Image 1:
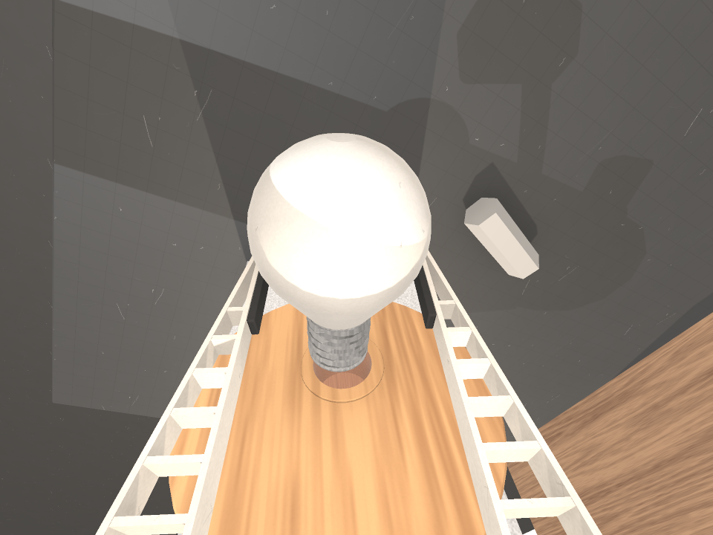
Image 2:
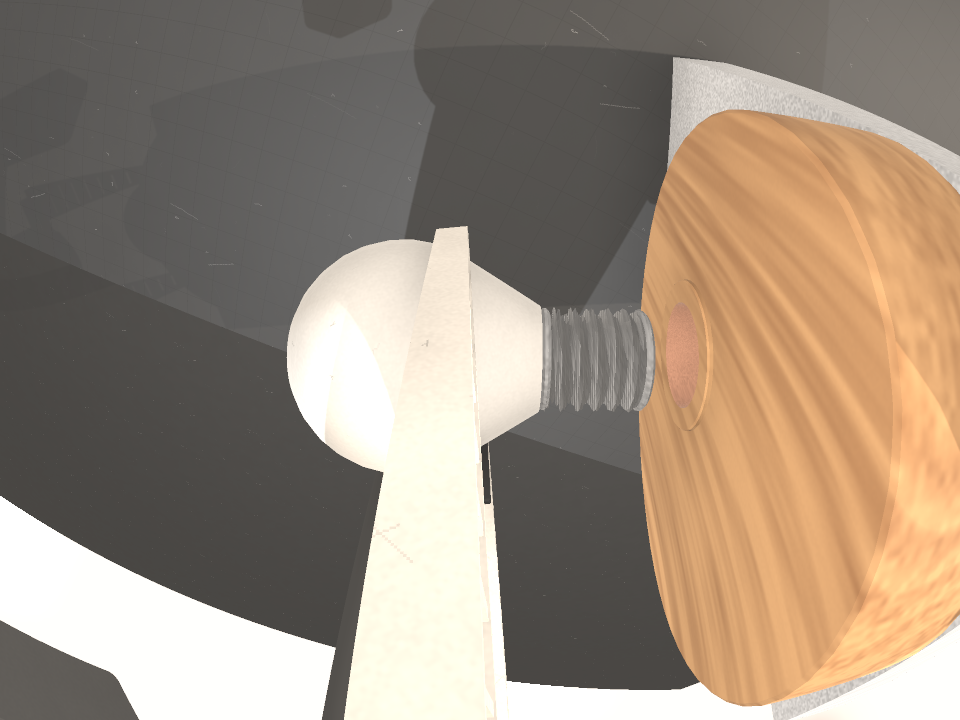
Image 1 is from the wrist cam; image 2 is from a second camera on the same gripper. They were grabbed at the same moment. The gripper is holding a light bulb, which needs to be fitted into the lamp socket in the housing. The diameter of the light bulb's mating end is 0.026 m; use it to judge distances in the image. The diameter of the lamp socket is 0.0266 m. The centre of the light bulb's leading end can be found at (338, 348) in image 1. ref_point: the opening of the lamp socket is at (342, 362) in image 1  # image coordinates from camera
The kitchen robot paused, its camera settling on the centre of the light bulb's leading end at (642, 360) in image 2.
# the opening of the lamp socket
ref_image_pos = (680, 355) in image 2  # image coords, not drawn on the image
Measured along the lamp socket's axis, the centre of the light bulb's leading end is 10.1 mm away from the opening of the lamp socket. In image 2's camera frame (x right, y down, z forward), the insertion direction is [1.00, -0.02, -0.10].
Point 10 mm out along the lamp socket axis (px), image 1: (341, 348)
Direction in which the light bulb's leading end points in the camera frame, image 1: [-0.03, 0.80, 0.60]
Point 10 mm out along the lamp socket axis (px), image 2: (643, 356)
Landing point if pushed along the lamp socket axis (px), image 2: (679, 359)
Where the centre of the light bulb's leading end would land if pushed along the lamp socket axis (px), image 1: (339, 363)
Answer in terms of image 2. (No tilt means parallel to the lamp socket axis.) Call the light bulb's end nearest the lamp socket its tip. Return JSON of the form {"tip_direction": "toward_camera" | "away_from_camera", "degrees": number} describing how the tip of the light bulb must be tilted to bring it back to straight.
{"tip_direction": "toward_camera", "degrees": 1.7}
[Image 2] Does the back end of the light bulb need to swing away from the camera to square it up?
Yes
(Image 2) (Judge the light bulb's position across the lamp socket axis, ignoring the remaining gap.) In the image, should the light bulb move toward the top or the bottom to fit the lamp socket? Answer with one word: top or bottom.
top
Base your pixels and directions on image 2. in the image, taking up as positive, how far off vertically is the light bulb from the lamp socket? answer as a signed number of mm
-1 mm
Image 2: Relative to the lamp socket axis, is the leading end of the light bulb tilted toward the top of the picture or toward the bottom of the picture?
Down
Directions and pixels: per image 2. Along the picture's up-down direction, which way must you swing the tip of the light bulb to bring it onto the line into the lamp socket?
Upward
